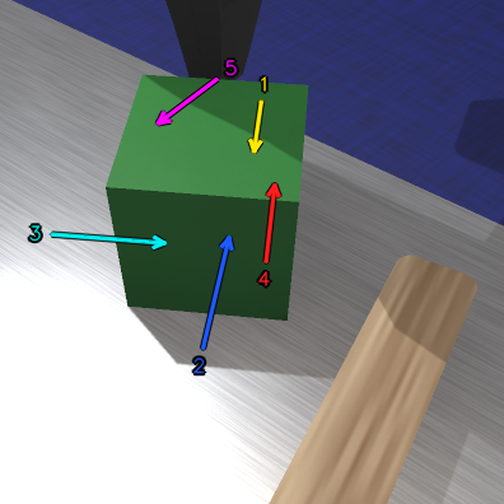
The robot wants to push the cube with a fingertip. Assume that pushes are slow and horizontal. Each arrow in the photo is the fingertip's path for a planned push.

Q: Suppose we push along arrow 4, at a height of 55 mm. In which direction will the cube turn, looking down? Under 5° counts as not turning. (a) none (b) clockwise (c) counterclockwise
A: c

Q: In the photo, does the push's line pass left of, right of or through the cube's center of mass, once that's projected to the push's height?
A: Right of it

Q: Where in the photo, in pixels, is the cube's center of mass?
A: (215, 198)

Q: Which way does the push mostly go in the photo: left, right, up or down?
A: up

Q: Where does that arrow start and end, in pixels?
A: From (266, 261) to (274, 185)
